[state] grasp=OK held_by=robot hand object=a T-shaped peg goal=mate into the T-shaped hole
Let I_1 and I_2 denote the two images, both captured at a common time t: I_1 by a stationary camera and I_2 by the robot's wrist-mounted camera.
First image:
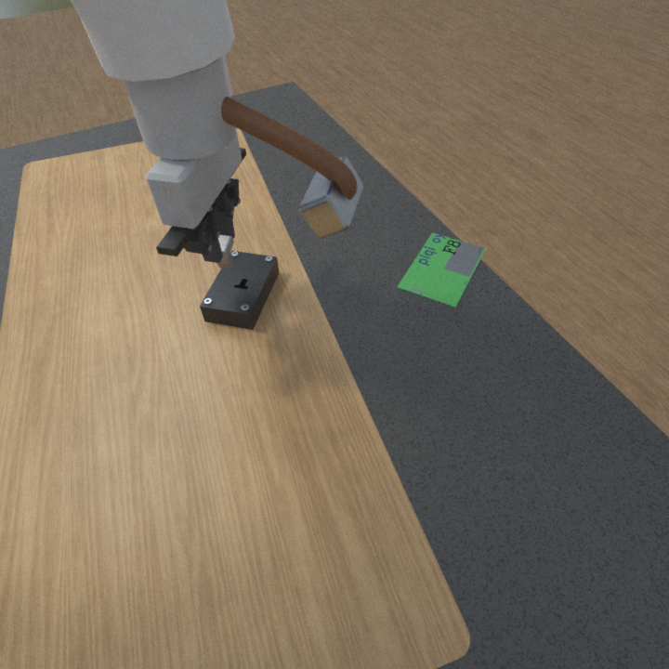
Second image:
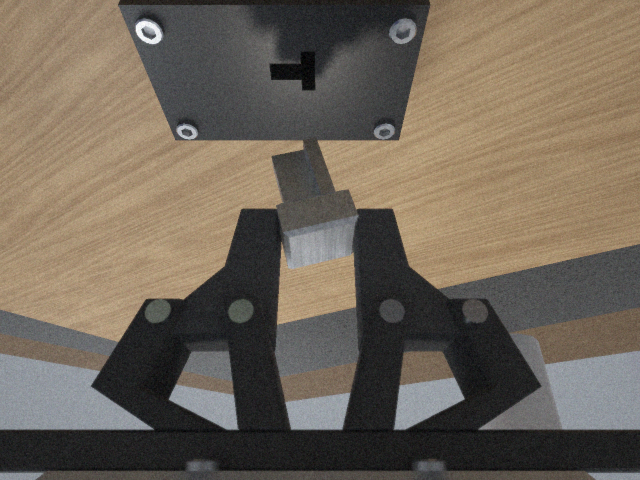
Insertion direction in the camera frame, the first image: [0.03, 0.65, 0.76]
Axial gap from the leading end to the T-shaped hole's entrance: 22 mm
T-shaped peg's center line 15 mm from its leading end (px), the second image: (308, 202)
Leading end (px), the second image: (294, 156)
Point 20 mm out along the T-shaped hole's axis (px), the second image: (289, 126)
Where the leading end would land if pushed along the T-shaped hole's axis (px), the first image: (233, 282)
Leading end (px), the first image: (228, 262)
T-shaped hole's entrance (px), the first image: (242, 283)
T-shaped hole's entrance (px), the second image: (292, 71)
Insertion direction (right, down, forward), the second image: [0.00, -0.86, 0.51]
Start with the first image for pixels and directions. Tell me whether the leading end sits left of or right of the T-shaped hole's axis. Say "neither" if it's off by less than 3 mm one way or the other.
Left
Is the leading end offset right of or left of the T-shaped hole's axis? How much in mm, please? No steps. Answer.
8 mm left
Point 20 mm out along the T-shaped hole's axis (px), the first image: (238, 265)
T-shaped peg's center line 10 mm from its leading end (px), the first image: (224, 255)
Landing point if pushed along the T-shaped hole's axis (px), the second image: (296, 97)
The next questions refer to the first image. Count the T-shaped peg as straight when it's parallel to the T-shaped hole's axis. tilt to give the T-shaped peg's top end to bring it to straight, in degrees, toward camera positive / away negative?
-13°
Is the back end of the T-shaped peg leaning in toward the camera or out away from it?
toward
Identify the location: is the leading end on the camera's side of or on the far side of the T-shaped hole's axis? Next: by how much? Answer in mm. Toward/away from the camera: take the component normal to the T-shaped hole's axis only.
4 mm to the far side
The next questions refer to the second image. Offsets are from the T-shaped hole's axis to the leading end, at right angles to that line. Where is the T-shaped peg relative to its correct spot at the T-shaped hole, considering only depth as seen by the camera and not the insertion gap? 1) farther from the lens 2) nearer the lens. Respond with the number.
1
